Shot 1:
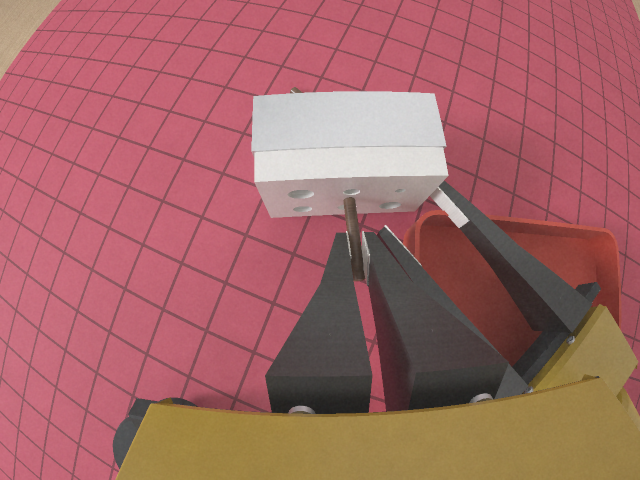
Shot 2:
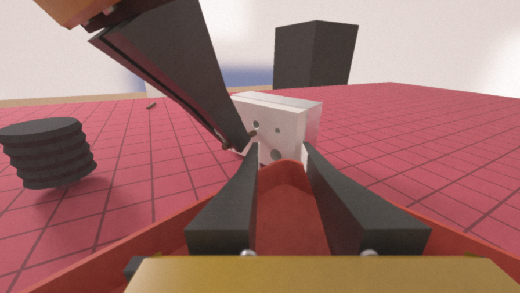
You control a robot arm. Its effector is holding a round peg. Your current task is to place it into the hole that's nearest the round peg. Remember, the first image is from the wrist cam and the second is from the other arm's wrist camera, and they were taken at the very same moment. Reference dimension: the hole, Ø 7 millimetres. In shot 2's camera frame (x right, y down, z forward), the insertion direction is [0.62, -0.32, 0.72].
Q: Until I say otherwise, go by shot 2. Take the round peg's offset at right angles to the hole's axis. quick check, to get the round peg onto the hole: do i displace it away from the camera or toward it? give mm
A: toward the camera, 4.1 mm
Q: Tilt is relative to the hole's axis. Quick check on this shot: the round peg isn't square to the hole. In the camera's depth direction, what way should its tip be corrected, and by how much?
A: Toward the camera, 2°
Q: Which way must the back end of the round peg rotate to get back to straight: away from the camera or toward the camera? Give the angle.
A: Away from the camera, 2°
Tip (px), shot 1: (349, 198)
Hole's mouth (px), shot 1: (351, 192)
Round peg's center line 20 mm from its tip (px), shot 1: (354, 240)
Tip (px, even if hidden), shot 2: (254, 132)
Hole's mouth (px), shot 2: (255, 124)
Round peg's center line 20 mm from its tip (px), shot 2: (240, 139)
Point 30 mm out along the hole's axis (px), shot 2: (231, 134)
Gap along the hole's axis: 0.06 cm
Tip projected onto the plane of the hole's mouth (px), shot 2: (255, 132)
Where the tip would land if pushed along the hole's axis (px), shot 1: (348, 197)
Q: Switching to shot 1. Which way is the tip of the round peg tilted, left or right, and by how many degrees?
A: Left, 3 degrees
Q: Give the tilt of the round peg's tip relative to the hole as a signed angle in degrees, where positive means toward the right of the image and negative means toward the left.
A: -3°
